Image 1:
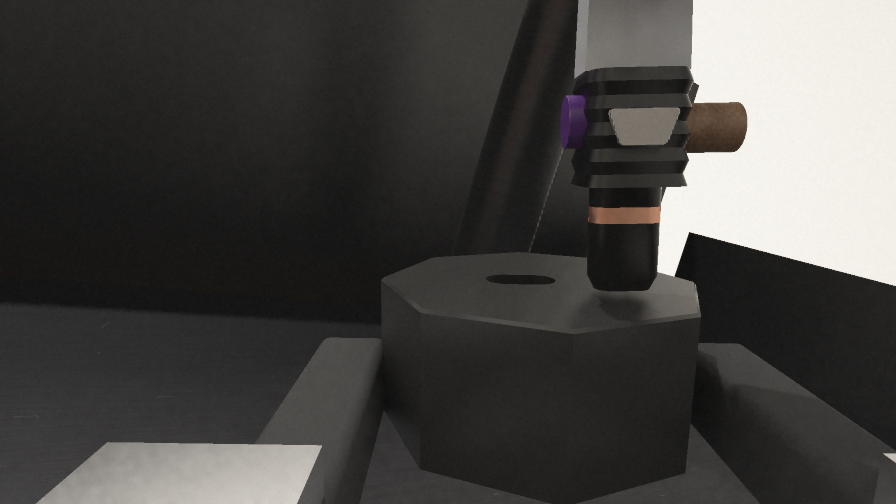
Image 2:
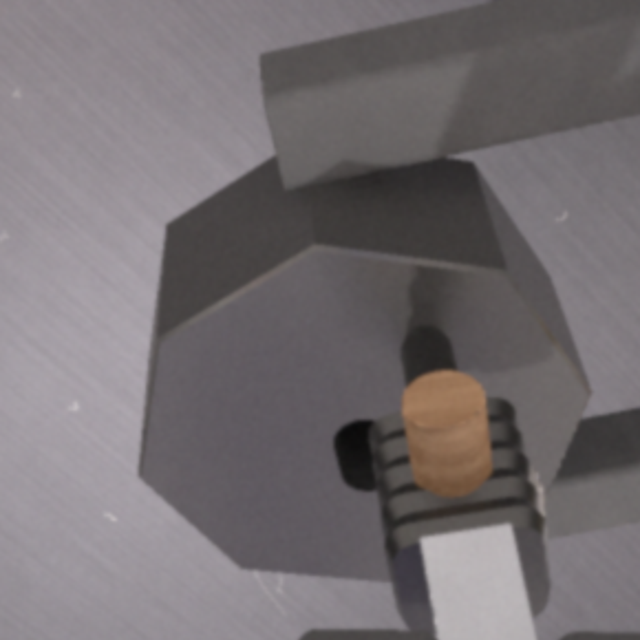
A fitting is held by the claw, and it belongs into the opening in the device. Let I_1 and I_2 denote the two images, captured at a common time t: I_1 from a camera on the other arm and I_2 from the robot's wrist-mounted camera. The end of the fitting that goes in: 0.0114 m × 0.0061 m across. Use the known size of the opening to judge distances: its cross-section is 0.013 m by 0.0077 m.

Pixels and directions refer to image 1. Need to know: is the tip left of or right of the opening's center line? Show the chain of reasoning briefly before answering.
Tip at (621, 287), opening at (520, 279)
Gap along the axis ≈ 1.1 mm
Pushed straight in, it lands at (620, 294)
Its miss has a component of 100.4 px right
Scale that way ≈ 5.78 px/mm
Offset = 100.4 / 5.78 = 17.4 mm
Final answer: right

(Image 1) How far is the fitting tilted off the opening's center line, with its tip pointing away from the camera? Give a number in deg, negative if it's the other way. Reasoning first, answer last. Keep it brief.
Tip at (621, 287)
30 mm back along its center line: (628, 102)
If it were straight, that would be at (634, 102)
The difference has a component of 0.2 px toward the camera
At about 0.9 px/mm, that's 0.2 / 0.9 = 0.2 mm
Its back end leans asin(0.2 / 30) = 0° that way
Final answer: 0

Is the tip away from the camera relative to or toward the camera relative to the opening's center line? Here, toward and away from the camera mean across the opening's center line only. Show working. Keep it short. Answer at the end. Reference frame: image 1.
Image 1: tip at (621, 287), opening at (520, 279)
Image 2: tip at (426, 354), opening at (366, 456)
Let g be the gap along the axis, d the offset away from image 1's camera, and s the offset to the right in image 1
s ≈ 17.4 mm
In image 1 it looks -0.6 mm out along the axis: 0.97 g + 0.22 d - 0.02 s = -0.6
In image 2 it looks 8.5 mm across the axis (right is positive): -0.99 d + 0.14 s = 8.5
Solving: g = 1.1 mm, d = -6.1 mm
Final answer: toward

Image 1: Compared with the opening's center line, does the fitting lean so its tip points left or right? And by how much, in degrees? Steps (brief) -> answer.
Tip at (621, 287)
30 mm back along its center line: (628, 102)
If it were straight, that would be at (634, 102)
The difference has a component of 6.2 px left
At about 6.64 px/mm, that's 6.2 / 6.64 = 0.9 mm
Its back end leans asin(0.9 / 30) = 2° that way, so its tip points right
Final answer: right, 2°
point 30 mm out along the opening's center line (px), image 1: (526, 113)
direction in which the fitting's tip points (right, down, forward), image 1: [0.02, 0.98, 0.18]
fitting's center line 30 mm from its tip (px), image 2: (465, 548)
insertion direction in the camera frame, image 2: [-0.05, -0.63, 0.77]
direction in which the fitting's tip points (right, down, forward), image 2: [-0.06, -0.66, 0.75]
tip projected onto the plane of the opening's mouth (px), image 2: (424, 349)
